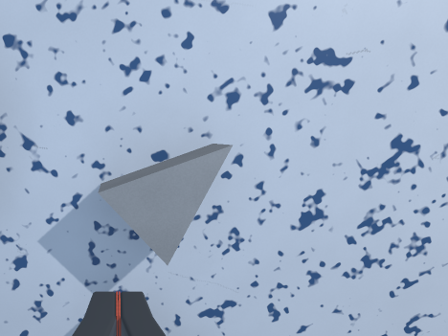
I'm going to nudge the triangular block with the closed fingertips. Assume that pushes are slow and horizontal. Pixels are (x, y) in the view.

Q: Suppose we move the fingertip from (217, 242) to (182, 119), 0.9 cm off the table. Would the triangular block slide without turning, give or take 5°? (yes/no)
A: no
